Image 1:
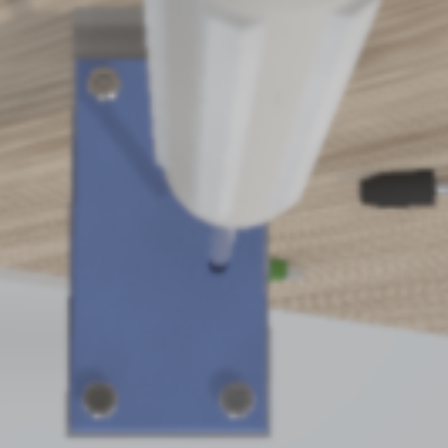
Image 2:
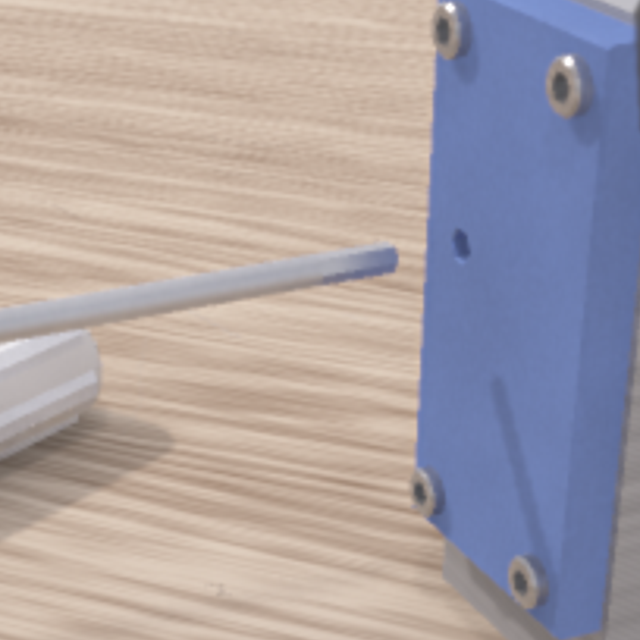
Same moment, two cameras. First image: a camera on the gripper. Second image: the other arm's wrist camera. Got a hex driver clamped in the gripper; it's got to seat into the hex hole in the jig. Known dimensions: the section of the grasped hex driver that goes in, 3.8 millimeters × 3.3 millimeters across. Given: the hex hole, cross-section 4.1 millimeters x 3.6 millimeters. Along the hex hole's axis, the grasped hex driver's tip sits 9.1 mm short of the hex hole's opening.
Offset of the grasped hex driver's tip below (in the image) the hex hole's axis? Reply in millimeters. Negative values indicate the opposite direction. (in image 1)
0
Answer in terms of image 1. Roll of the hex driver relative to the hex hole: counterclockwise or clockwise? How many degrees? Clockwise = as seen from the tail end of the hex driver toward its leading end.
Can't tell exactly from this view: somewhere between 17° clockwise and 22° counterclockwise. I'd look again from closer, or from another side.
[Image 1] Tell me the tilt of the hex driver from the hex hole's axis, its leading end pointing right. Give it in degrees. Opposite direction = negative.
0
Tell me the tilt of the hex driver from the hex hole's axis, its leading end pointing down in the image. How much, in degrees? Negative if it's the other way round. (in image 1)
0
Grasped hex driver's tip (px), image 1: (219, 255)
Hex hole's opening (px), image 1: (217, 263)
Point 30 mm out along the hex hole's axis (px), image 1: (222, 232)
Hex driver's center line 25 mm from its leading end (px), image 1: (224, 227)
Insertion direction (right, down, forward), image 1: [0.00, 0.20, 0.98]
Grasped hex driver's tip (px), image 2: (392, 256)
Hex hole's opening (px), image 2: (460, 246)
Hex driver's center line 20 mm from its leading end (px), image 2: (236, 284)
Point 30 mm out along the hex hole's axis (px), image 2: (229, 285)
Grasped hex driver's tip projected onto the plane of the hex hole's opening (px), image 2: (460, 245)
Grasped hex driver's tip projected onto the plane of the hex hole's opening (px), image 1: (218, 264)
